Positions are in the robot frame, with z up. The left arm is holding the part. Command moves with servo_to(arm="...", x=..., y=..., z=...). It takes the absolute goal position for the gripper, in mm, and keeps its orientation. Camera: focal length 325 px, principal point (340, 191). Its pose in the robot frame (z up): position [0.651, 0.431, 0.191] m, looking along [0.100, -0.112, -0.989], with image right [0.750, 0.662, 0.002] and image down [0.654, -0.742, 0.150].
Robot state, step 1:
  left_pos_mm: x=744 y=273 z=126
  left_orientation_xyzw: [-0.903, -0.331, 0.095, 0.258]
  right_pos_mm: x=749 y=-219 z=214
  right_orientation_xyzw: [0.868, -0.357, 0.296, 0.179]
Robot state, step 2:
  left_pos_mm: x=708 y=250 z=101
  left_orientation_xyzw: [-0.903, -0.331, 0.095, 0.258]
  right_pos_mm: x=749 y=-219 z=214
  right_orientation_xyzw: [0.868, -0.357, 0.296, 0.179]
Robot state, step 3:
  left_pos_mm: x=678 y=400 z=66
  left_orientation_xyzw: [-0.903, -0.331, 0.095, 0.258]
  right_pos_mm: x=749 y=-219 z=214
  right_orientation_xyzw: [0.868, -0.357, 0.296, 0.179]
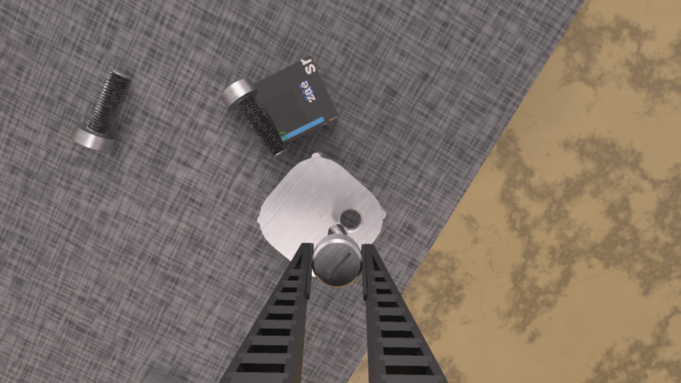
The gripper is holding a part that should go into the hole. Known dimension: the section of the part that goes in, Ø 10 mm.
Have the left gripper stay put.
servo_to(arm="left", x=678, y=400, z=66)
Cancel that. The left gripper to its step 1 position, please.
servo_to(arm="left", x=744, y=273, z=126)
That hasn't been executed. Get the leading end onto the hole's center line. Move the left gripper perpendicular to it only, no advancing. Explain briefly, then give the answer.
Now at x=678 y=400 z=66
Move by x=2 y=7 z=0
x: 678 + 2 = 680
y: 400 + 7 = 407
z: 66 + 0 = 66
So: servo_to(arm="left", x=680, y=407, z=66)
